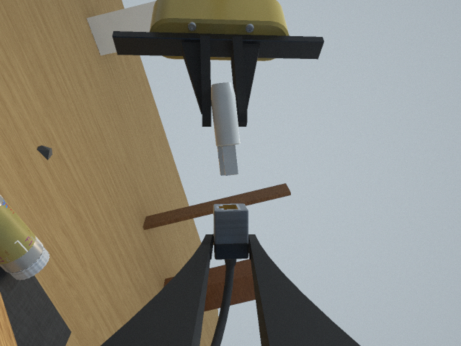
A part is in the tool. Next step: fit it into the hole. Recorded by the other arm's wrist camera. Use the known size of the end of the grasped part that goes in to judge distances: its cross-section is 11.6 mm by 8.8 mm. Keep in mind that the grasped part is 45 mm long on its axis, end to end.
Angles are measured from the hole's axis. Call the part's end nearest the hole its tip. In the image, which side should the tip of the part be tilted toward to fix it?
Left

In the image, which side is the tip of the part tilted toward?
Right

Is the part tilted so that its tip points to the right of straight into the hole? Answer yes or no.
yes
